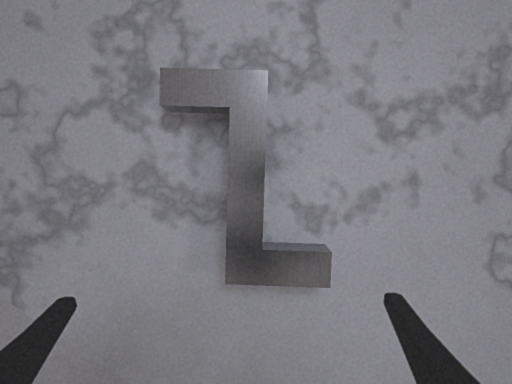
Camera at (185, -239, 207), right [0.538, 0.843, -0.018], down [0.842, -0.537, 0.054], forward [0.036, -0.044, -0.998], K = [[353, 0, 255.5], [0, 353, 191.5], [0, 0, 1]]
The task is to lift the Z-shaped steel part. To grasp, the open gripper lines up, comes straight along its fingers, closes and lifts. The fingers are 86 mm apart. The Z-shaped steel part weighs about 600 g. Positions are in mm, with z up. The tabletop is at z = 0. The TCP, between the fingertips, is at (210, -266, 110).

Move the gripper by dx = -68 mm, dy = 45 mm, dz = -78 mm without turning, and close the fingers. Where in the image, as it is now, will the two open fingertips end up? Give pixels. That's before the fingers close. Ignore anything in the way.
(157, 80) and (333, 76)

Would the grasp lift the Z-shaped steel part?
No.

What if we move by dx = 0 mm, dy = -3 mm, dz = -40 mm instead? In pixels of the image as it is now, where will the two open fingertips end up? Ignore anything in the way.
(124, 268) and (342, 265)

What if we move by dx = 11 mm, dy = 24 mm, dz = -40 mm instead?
(196, 256) and (417, 253)

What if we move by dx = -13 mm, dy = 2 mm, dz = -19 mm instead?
(89, 245) and (349, 241)

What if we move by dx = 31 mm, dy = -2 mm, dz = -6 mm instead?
(138, 383) and (426, 380)
